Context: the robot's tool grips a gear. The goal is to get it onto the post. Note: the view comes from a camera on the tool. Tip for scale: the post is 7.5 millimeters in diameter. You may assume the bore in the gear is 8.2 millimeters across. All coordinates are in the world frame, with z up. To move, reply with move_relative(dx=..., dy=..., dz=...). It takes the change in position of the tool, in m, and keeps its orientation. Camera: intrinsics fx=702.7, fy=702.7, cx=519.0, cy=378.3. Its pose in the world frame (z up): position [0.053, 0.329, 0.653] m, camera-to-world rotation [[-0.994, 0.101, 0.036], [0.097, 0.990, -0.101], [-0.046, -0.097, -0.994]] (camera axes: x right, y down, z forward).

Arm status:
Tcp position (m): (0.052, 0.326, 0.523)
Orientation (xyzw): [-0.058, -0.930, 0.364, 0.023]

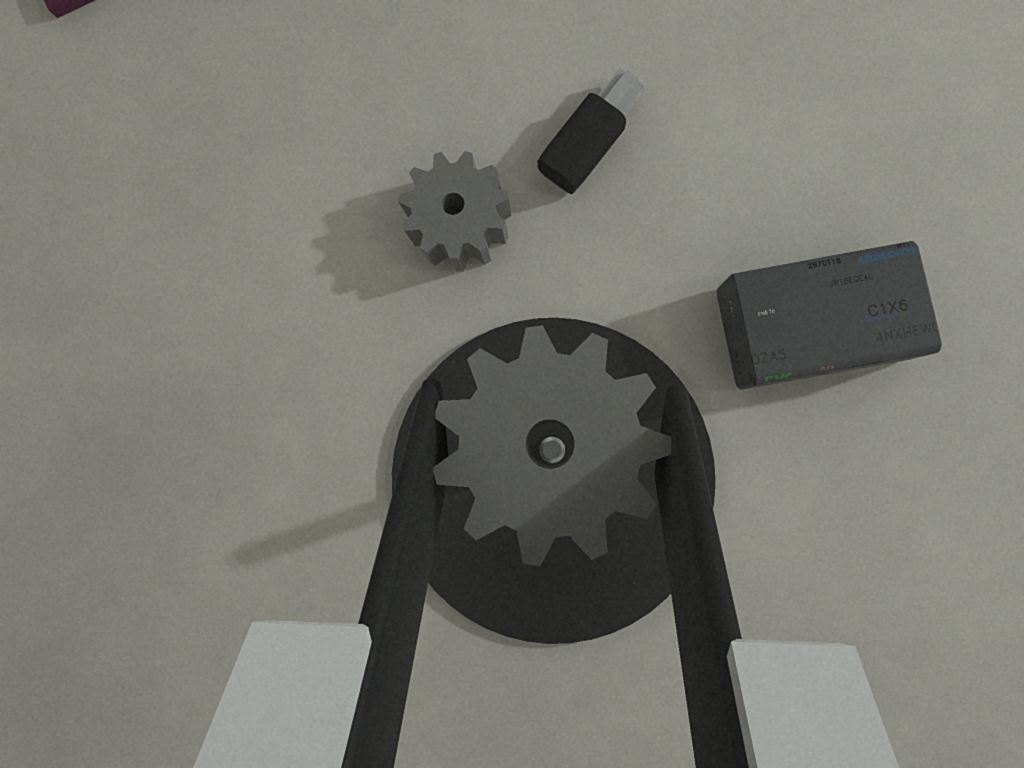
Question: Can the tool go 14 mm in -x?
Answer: move_relative(dx=-0.014, dy=0.000, dz=0.000)
